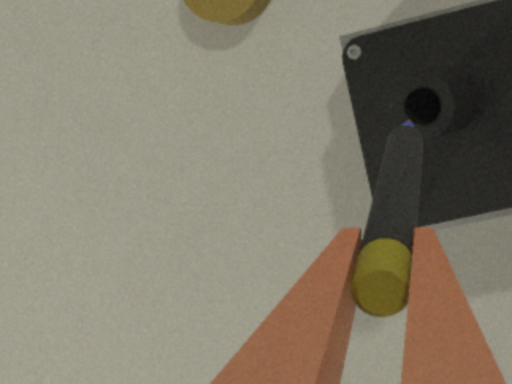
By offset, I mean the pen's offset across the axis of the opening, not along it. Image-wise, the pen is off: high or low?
Low
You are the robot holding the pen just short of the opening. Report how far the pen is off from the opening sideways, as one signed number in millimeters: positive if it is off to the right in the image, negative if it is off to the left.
-1 mm
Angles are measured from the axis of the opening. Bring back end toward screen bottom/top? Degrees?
Toward screen top, 12.7°
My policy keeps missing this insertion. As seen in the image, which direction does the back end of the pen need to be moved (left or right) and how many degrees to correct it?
Left, 10.6 degrees
